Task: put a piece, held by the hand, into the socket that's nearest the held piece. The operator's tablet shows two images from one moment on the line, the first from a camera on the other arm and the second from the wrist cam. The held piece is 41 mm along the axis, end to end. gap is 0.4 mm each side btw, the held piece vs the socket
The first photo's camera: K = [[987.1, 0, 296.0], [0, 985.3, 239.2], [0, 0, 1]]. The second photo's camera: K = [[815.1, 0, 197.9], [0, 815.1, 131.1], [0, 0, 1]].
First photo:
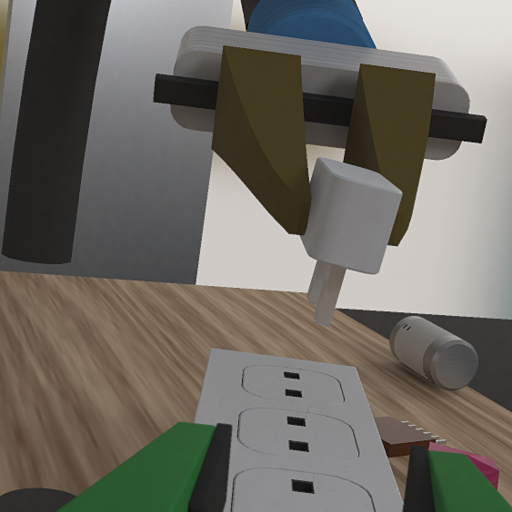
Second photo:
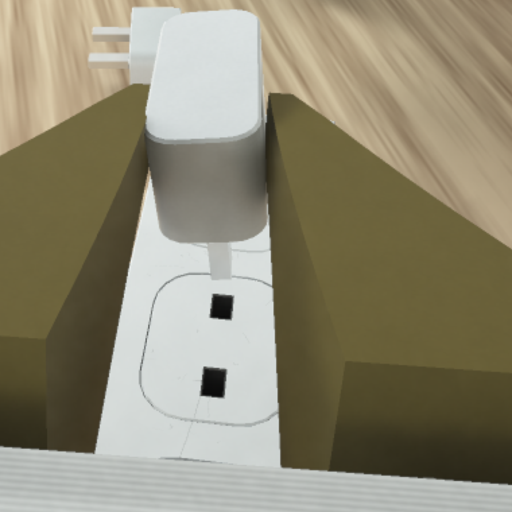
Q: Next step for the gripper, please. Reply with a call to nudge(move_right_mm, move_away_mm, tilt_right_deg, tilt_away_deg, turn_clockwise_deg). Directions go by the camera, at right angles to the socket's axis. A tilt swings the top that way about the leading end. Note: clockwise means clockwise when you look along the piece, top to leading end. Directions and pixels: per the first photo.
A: nudge(-0.5, 0.8, -8, 2, 3)
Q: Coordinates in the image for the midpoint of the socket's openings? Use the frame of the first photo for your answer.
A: [297, 433]
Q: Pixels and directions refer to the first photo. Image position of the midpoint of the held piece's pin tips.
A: [317, 311]
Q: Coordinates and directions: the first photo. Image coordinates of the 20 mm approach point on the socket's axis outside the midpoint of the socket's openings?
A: [307, 366]
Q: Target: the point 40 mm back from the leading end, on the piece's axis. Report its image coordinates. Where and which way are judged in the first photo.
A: [356, 176]
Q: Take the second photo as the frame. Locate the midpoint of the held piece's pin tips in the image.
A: [223, 233]
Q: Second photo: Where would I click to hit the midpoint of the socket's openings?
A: [218, 342]
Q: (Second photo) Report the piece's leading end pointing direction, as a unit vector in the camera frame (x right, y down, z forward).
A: [0.10, 0.82, 0.57]
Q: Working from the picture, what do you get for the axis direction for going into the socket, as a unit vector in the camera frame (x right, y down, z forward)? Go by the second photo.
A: [-0.03, 0.78, 0.62]
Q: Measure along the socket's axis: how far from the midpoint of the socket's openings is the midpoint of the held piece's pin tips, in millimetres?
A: 36.4 mm
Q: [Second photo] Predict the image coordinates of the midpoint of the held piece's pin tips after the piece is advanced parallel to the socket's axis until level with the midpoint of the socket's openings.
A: [216, 339]
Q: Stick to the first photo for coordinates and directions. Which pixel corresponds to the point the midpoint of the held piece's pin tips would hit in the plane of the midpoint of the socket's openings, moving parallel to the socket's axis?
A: [299, 434]
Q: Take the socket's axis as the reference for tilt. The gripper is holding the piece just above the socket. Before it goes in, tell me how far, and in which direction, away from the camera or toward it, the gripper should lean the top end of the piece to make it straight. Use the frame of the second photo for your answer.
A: 3 degrees, toward the camera
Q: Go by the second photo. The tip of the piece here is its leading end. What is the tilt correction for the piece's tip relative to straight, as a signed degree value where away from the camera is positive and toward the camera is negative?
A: +3°
